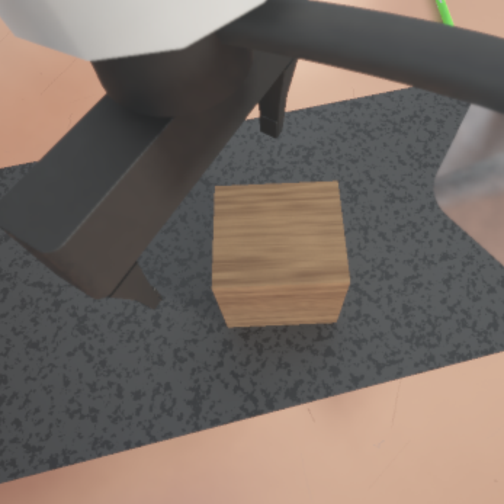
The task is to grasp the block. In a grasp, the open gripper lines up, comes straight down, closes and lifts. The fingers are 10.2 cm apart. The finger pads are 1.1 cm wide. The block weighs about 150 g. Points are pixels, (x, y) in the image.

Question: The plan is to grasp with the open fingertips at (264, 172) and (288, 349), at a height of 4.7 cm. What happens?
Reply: It's held firmly, and lifts cleanly.
